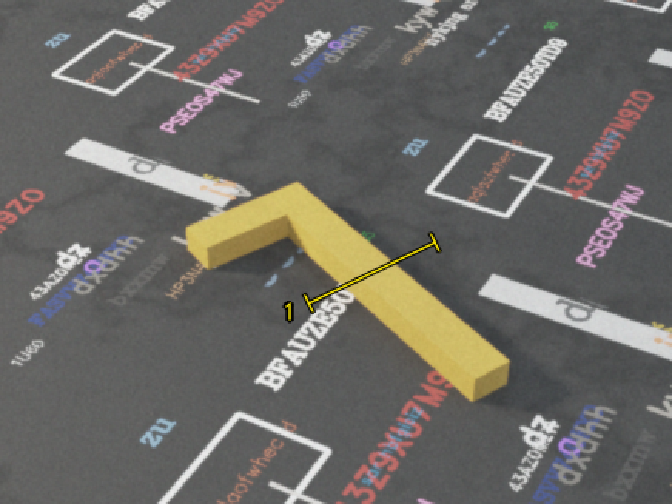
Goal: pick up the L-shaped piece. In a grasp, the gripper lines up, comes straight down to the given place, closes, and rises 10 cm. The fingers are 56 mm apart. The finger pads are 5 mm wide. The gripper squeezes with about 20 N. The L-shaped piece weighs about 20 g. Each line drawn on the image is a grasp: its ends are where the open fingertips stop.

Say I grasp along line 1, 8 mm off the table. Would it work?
Yes.
